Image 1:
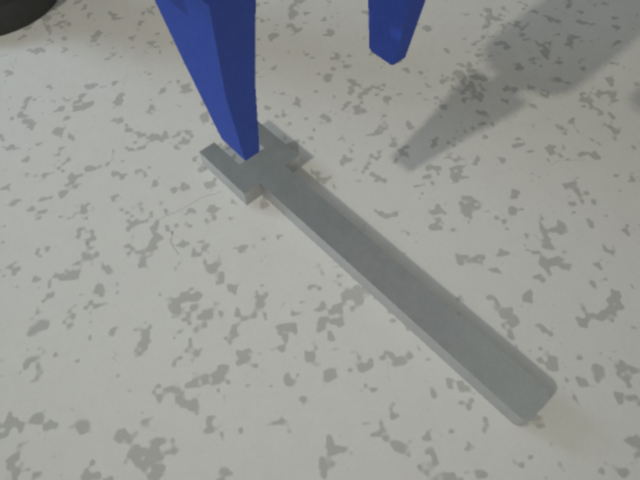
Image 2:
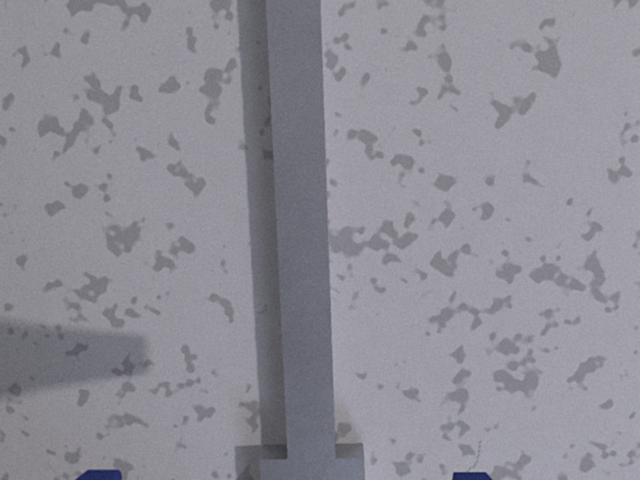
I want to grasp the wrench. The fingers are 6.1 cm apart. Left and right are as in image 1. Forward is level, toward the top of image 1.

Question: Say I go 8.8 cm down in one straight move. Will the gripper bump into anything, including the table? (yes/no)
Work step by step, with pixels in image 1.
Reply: Path of the gripper's tip: [318, 98] to [321, 236]
Height above the table: 8.1 cm to -0.7 cm
After 8.2 cm, a finger hits the table at [264, 259].
Answer: yes
